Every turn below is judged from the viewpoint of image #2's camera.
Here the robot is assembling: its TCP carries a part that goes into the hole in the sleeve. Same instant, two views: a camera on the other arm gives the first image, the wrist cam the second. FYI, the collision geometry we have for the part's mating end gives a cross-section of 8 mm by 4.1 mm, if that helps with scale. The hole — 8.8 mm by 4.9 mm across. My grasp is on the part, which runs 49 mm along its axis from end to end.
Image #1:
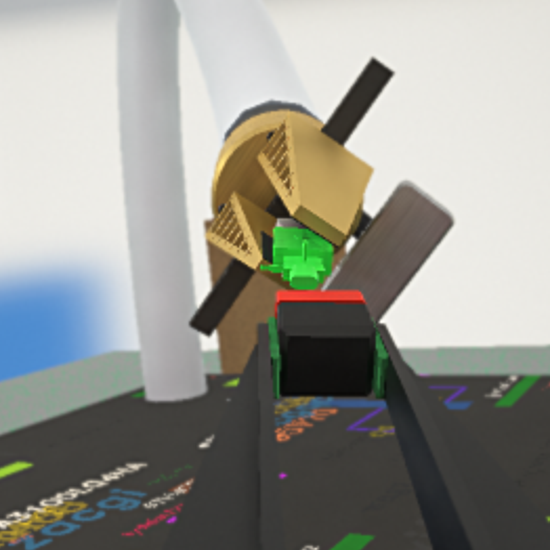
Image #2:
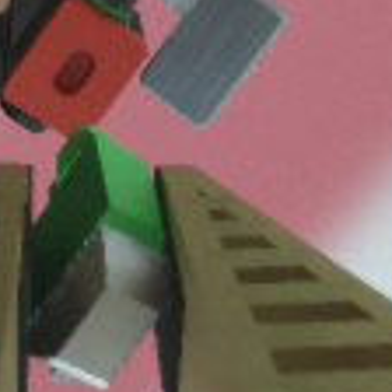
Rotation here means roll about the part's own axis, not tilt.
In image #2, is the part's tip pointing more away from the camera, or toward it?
Away

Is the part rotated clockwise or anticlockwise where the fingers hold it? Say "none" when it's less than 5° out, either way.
Clockwise

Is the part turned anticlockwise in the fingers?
No

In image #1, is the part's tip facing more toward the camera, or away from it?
Toward
